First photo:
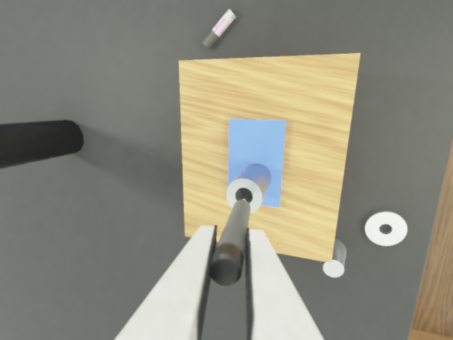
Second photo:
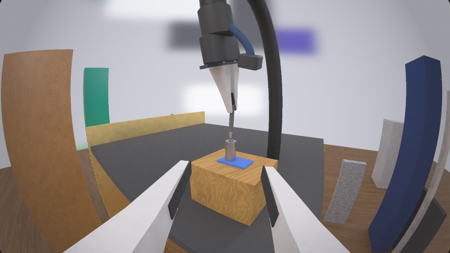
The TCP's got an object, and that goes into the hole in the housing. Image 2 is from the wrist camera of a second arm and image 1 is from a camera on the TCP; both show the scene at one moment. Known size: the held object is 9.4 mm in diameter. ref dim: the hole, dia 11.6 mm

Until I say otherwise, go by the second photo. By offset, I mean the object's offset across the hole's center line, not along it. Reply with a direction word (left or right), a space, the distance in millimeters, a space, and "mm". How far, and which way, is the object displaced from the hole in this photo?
left 1.3 mm

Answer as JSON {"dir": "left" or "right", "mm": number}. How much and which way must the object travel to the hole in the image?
{"dir": "right", "mm": 1.3}

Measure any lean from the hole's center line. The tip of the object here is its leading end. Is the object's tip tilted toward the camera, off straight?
No.

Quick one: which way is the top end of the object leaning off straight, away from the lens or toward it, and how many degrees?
Toward the lens, 13°

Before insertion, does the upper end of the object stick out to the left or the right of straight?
right

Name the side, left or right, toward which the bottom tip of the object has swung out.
left

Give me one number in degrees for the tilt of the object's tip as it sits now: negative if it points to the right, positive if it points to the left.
+2°
